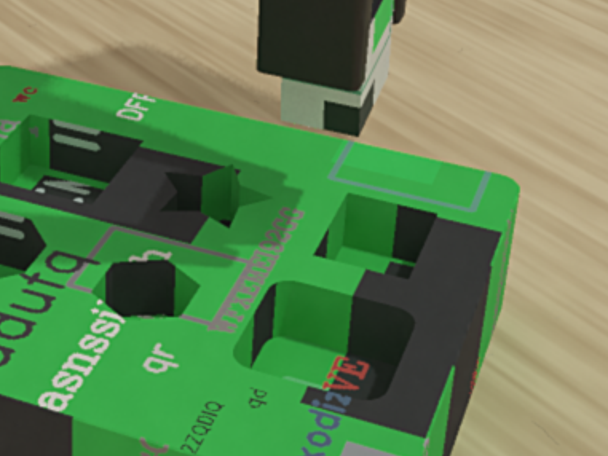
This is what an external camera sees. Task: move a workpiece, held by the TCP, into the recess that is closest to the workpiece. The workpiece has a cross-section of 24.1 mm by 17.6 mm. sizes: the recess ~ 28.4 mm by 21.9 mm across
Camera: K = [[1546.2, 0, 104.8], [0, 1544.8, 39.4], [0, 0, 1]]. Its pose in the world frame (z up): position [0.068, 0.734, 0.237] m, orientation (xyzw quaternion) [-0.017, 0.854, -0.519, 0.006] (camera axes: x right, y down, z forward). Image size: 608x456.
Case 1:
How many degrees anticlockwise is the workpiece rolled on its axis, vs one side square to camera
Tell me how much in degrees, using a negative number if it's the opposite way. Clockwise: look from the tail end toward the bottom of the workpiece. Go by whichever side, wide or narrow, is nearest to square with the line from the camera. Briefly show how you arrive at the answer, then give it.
Across its bottom, its midline runs from (297, 89) to (373, 106)
Square to the camera, that would run from (295, 95) to (375, 99)
So it's rolled about 15° clockwise
So: -15

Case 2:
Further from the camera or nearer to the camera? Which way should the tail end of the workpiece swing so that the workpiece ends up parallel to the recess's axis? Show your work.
If it were straight, the workpiece would be seen about 61° from end-on
It's seen about 53° from end-on
Its tail end leans 61 - 53 = 8° nearer to the camera, so its bottom points further from the camera
So: Further

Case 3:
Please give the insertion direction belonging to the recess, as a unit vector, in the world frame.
[0.00, 0.00, -1.00]

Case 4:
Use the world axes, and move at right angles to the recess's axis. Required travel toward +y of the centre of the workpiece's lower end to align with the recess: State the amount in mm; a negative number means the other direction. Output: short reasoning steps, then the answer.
Move to the right ≈ 12.1 mm, along [-0.99, 0.16, 0.00]
Move further from the camera ≈ -2.9 mm, along [-0.16, -0.99, 0.00]
y: 12.1 × 0.16 + -2.9 × -0.99 = 4.8 mm
So: +4.8

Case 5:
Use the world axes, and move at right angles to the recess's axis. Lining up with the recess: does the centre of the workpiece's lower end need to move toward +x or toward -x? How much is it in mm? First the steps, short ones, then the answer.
Move to the right ≈ 12.1 mm, along [-0.99, 0.16, 0.00]
Move further from the camera ≈ -2.9 mm, along [-0.16, -0.99, 0.00]
x: 12.1 × -0.99 + -2.9 × -0.16 = -11.5 mm
So: 11.5 mm -x

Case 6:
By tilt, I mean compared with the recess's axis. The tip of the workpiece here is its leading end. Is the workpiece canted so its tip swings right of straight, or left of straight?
Right

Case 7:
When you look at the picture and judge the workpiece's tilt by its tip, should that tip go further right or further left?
The tip should go further left.

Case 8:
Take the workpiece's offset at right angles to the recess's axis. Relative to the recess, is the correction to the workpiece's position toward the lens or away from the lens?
Toward the lens

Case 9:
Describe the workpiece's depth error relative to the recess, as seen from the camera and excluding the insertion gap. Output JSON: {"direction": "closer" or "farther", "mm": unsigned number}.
{"direction": "farther", "mm": 2.9}

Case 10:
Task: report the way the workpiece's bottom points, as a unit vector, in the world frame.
[-0.05, -0.13, -0.99]

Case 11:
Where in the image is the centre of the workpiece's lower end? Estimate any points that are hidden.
(335, 97)

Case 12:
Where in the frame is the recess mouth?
(376, 234)

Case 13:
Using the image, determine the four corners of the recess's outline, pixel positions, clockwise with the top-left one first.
(347, 192), (438, 213), (408, 279), (312, 255)

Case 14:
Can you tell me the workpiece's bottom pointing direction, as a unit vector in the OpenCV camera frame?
[0.05, 0.82, 0.57]

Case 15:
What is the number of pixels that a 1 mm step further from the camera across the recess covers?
2.4

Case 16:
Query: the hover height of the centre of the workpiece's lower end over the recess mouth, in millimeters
32.9

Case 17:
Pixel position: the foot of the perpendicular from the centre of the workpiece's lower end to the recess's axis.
(390, 109)

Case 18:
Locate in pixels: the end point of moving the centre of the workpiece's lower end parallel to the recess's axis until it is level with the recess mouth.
(324, 220)
